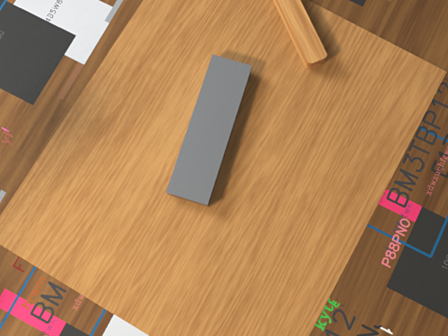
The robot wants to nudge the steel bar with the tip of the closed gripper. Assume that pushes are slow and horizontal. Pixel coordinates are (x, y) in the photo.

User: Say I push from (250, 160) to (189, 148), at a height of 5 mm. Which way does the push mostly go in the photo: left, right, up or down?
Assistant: left

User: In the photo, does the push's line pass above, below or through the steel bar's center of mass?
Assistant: Below it

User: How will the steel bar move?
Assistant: It slides, and turns clockwise by about 35° (seen from above).
